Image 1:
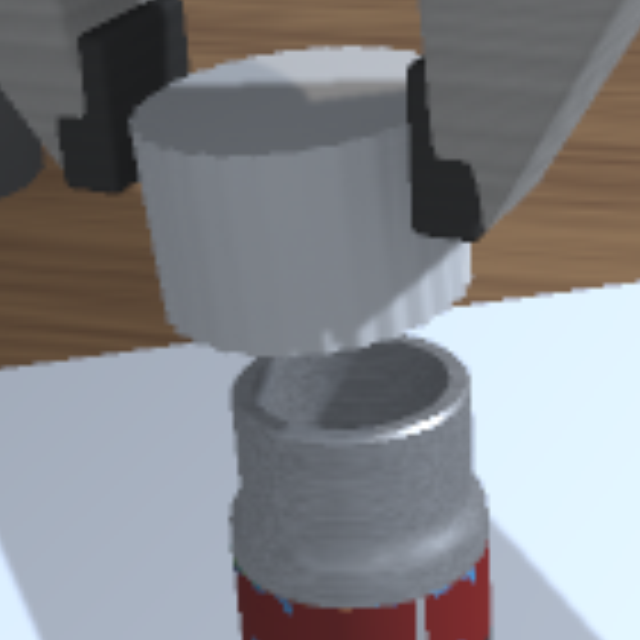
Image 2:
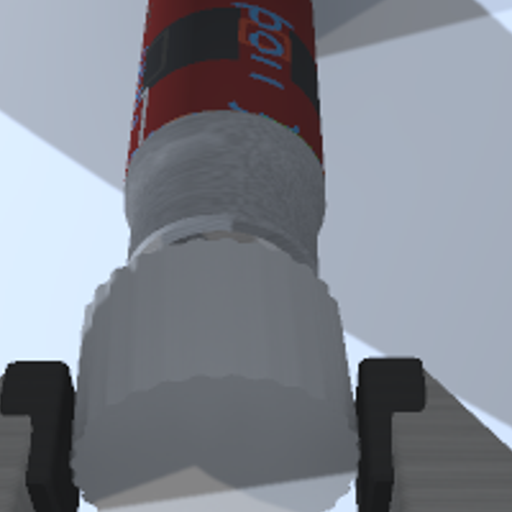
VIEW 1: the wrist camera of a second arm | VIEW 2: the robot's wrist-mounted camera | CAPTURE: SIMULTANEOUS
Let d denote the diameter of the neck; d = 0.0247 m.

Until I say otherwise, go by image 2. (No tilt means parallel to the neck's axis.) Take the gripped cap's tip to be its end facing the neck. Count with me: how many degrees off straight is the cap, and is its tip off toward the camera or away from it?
2 degrees, away from the camera.

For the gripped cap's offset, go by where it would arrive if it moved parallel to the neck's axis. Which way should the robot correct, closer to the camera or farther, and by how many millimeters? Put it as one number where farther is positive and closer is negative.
+6.4 mm

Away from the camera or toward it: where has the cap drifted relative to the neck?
Toward it

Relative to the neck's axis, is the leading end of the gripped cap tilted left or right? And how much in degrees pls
Left, 3 deg

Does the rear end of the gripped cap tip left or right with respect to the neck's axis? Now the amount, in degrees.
Right, 3 deg

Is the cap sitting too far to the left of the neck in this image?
Yes

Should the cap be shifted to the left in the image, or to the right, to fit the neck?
It should be shifted to the right.
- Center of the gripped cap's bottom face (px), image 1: (318, 286)
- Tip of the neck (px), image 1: (350, 381)
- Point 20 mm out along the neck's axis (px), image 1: (338, 195)
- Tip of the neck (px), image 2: (222, 289)
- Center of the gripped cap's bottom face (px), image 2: (212, 334)
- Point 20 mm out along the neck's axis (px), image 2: (218, 416)
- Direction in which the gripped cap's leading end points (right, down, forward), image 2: [-0.05, -0.73, 0.68]
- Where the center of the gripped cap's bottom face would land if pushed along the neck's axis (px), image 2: (215, 252)
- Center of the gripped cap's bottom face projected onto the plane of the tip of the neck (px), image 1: (327, 410)

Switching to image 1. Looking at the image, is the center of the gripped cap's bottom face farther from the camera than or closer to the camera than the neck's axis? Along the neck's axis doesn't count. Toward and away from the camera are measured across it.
Closer
